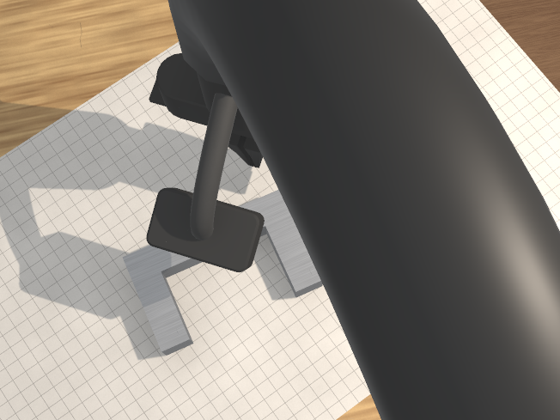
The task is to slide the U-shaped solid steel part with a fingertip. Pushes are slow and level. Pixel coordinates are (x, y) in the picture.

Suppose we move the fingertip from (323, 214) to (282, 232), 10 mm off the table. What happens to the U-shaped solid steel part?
It slides along with almost no turn.
